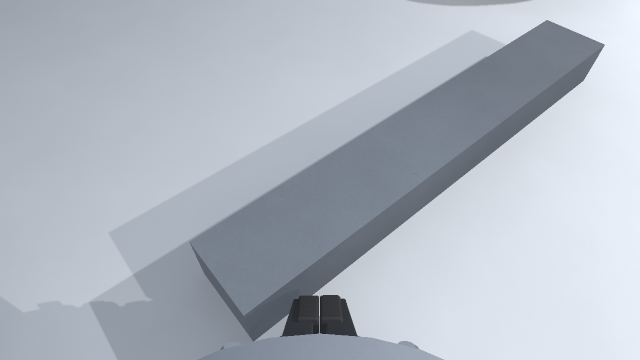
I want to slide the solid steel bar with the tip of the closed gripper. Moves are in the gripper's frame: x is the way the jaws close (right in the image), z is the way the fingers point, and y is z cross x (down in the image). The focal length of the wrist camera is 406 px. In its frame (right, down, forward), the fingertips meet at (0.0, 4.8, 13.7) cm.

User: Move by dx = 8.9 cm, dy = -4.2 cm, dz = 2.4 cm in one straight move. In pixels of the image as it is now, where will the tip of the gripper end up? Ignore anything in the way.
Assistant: (557, 184)

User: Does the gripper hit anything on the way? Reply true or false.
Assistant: false

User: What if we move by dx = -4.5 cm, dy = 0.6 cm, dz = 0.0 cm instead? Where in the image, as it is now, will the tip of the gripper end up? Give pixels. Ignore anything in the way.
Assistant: (188, 339)
